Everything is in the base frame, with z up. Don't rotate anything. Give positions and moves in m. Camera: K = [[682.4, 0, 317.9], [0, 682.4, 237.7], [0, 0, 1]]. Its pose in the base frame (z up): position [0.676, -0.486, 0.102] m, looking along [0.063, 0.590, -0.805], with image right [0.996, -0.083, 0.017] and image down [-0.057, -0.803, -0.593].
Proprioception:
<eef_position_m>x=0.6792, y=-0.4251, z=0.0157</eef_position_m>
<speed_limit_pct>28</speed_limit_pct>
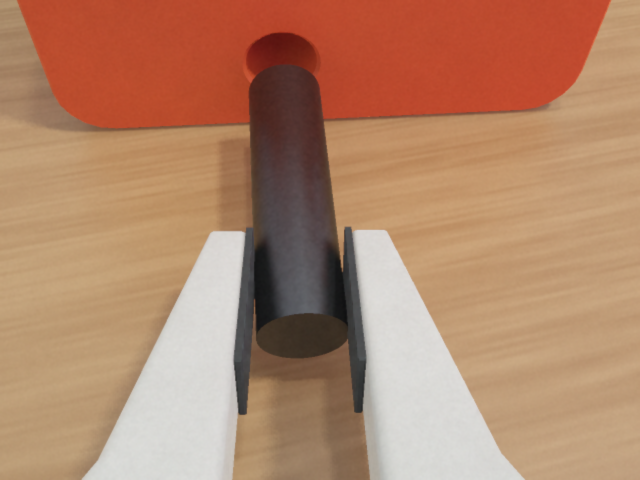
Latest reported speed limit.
28%
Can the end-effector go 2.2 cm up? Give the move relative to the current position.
x=0.0000, y=0.0000, z=0.0220
